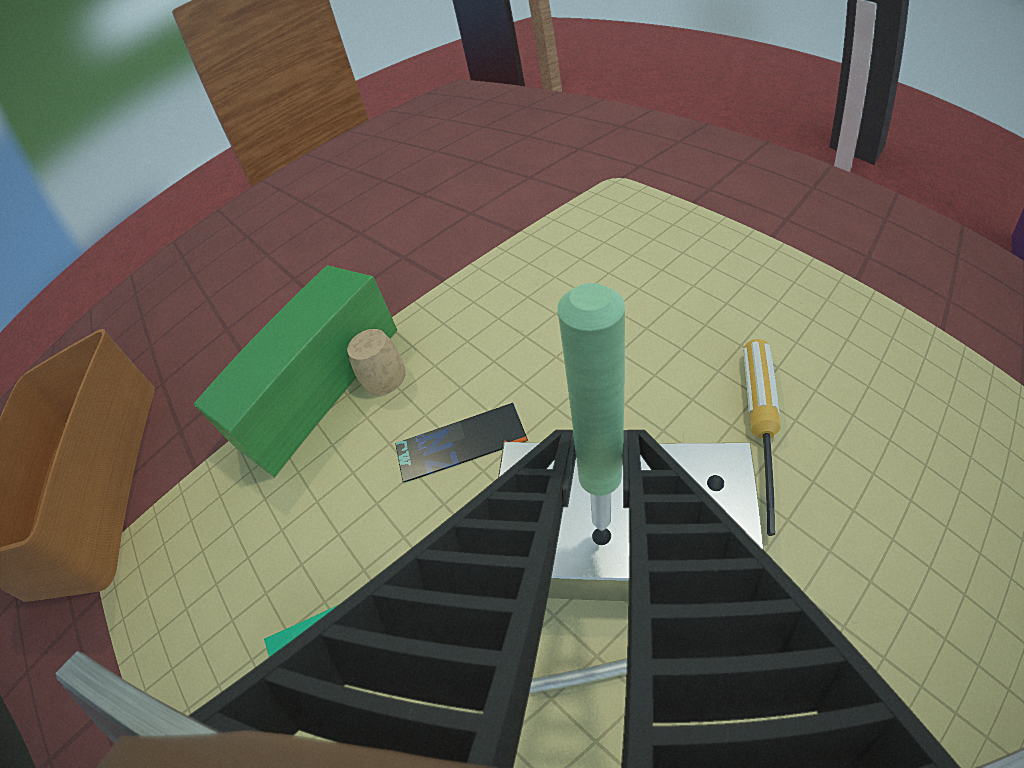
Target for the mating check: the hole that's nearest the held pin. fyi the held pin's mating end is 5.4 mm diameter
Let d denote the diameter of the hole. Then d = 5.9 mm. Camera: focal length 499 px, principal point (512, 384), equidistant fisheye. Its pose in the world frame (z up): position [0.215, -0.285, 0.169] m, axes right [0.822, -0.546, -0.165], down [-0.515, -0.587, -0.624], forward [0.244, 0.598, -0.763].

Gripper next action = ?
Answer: It's lined up and straight, so guide it straight in.
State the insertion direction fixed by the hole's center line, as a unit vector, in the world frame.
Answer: [0.00, 0.00, -1.00]
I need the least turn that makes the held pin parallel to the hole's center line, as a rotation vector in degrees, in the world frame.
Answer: [0, 0, 0]
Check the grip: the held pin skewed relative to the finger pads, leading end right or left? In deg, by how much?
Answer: 0.0°
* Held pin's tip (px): (601, 530)
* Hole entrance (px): (601, 536)
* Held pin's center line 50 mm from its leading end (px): (598, 439)
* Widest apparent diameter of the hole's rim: 20 px
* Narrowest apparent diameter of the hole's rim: 18 px
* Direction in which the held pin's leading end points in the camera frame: [0.17, 0.62, 0.76]
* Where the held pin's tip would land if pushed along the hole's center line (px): (601, 536)
